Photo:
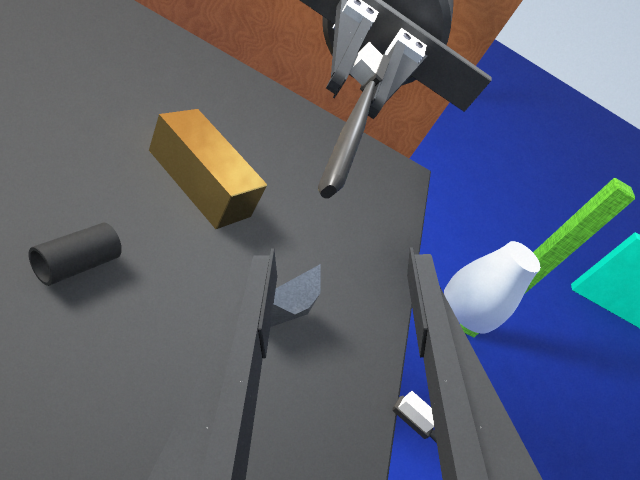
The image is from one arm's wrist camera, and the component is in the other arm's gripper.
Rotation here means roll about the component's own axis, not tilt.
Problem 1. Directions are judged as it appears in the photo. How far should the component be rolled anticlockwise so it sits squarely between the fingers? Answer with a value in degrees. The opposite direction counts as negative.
12

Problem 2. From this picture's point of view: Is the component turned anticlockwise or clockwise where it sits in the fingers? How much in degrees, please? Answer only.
12 deg clockwise
